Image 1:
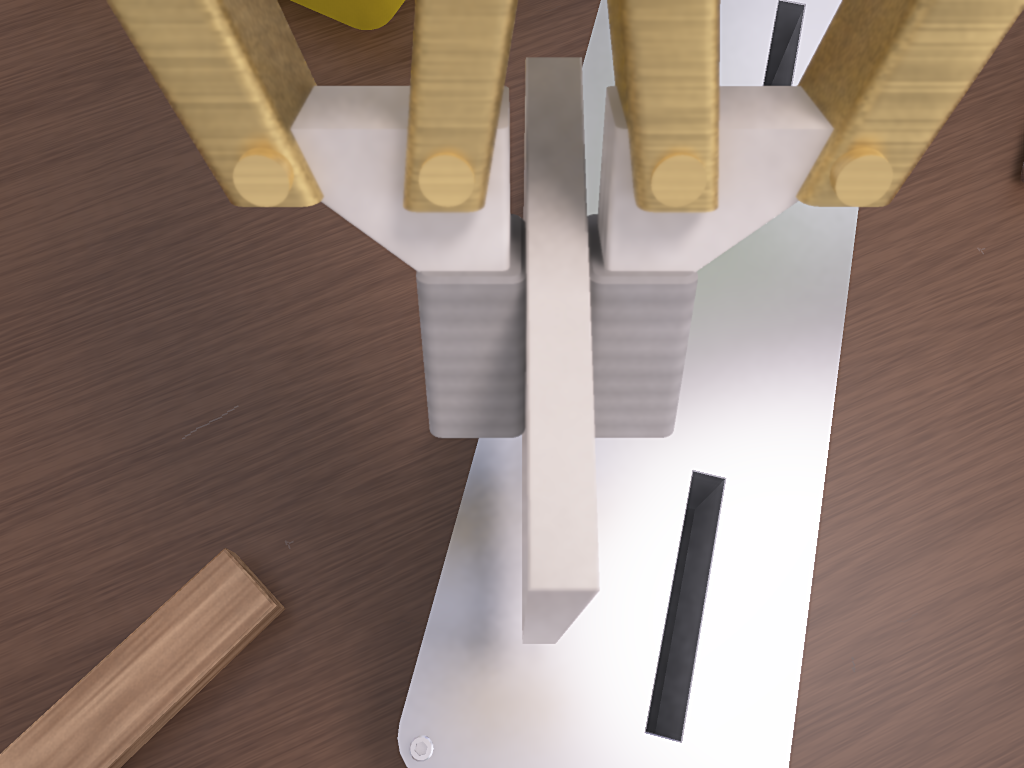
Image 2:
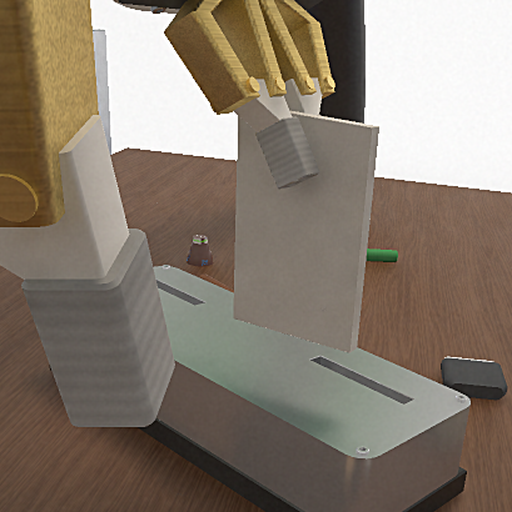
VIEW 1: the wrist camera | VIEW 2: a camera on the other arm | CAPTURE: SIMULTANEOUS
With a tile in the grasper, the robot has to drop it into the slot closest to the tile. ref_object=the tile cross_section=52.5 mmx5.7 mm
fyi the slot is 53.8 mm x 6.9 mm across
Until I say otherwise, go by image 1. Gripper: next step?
Roll the tile 14° clockwise, as seen from its tail end. Move the tile 31.3 mm right and 16.0 mm down in the image. Then push it straight in.

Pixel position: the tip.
(537, 492)

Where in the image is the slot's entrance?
(687, 598)

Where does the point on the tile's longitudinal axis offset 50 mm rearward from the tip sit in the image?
(546, 403)

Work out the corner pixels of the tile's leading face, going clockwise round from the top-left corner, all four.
(521, 358), (551, 358), (555, 644), (522, 644)

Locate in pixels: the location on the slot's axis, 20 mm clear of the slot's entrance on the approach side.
(708, 587)

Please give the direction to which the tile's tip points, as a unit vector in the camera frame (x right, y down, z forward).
[0.00, 0.35, 0.94]

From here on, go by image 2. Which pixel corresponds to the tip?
(293, 333)

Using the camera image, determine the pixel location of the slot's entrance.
(360, 378)

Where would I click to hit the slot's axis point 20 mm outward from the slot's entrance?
(364, 336)

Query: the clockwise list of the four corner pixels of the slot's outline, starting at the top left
(309, 359), (320, 355), (413, 399), (403, 403)

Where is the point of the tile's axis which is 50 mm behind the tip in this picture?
(301, 205)

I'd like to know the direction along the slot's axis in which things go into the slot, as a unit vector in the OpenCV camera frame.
[-0.11, 0.89, 0.43]

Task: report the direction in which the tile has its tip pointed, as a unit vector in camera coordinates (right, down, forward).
[-0.11, 0.89, 0.43]

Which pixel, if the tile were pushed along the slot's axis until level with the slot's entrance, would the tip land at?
(289, 394)

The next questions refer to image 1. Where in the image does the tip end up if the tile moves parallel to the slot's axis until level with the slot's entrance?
(534, 521)

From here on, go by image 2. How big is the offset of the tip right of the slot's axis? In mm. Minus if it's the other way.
-28.6

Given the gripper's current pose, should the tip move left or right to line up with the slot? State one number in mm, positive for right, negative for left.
28.6
